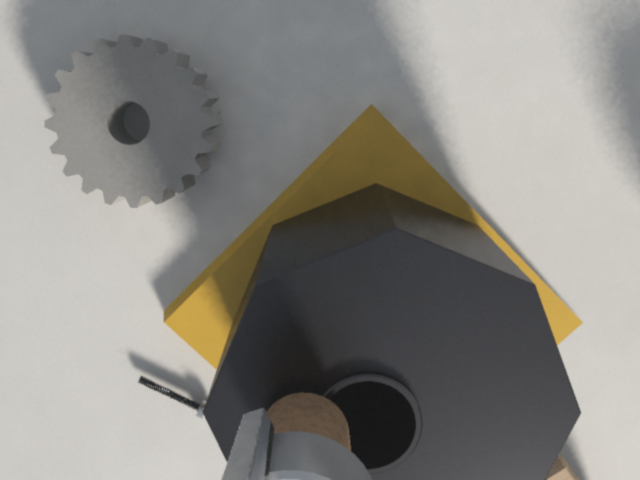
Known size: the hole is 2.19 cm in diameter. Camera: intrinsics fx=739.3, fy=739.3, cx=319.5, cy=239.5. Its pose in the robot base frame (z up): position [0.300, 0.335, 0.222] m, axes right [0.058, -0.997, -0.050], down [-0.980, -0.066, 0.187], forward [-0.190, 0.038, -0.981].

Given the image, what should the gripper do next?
Move the grasped plug 14.3 mm to the right. Then guide it straight in.
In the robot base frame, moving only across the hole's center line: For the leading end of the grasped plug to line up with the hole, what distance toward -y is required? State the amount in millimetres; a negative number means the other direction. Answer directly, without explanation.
14.1
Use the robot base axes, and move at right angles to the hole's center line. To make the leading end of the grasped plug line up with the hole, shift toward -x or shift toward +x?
+x
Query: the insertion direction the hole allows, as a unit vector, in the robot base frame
[0.05, 0.05, -1.00]
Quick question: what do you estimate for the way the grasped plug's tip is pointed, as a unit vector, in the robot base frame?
[0.04, 0.02, -1.00]
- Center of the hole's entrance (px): (367, 425)
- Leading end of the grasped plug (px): (304, 433)
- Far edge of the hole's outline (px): (369, 469)
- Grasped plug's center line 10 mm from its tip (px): (302, 456)
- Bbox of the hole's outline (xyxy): [319, 381, 415, 468]
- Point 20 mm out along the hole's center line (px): (373, 473)
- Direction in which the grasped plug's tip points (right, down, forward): [0.03, -0.22, 0.97]
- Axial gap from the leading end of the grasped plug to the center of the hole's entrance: 1.6 mm
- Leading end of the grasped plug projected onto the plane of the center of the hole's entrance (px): (304, 430)
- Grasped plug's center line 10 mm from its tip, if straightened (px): (303, 456)
